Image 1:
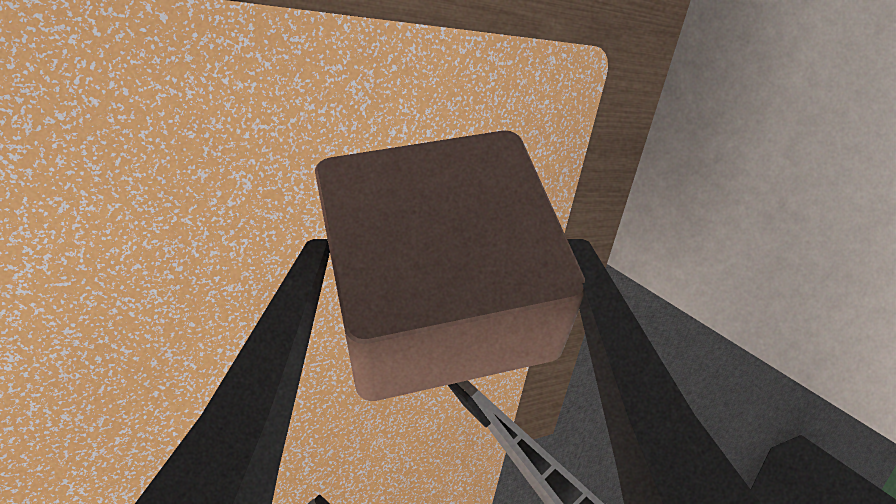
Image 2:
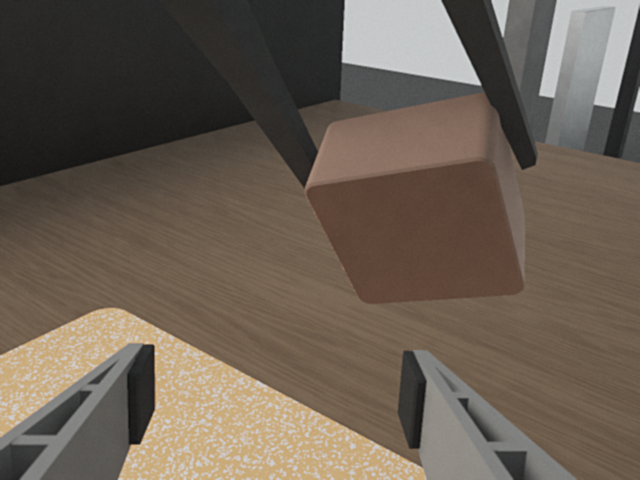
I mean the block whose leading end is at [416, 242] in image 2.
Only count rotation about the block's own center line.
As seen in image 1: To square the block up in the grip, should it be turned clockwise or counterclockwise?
Clockwise

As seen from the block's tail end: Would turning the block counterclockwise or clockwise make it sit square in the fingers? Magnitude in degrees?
Clockwise, 15°

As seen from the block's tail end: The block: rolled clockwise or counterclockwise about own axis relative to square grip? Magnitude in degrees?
Counterclockwise, 15°

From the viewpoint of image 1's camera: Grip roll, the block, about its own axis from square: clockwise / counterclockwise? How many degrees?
Counterclockwise, 15°
